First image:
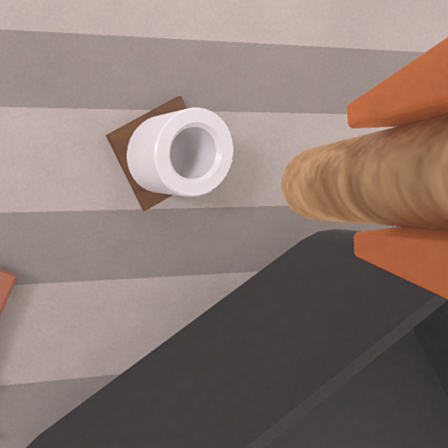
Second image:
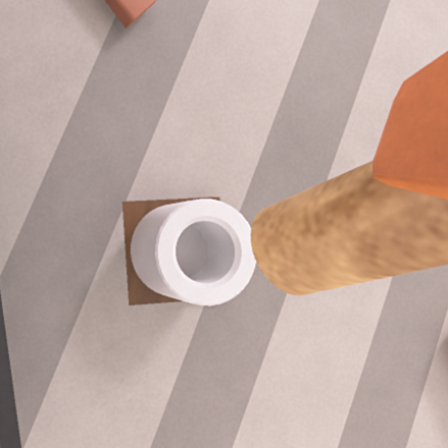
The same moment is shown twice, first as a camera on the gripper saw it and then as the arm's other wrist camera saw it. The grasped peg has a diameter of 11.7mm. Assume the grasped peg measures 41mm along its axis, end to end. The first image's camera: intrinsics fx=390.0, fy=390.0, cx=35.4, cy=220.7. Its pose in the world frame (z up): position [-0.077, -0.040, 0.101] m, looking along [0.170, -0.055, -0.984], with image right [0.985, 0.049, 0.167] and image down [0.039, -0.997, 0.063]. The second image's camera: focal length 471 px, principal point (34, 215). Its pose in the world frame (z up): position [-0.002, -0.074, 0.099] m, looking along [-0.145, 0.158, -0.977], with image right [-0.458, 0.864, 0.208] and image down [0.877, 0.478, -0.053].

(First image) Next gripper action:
Tilt the grasped peg's rear end 5° down in the image and 21° farther from the camera, pivoting on its tip. Move the grasped peg 5.7 mm up in the image and 1.4 mm closer to the camera. Then push it straight in.
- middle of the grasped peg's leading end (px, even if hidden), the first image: (318, 183)
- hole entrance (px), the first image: (195, 153)
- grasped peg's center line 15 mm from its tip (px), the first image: (386, 177)
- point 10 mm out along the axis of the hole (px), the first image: (224, 151)
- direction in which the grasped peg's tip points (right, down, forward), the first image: [0.15, -0.05, 0.99]
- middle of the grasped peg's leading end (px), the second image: (283, 250)
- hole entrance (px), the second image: (207, 252)
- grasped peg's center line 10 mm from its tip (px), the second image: (357, 226)
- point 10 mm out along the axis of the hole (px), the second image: (235, 253)
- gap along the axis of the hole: 31.2 mm
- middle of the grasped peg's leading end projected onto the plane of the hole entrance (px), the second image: (178, 246)
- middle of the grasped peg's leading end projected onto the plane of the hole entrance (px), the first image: (199, 177)
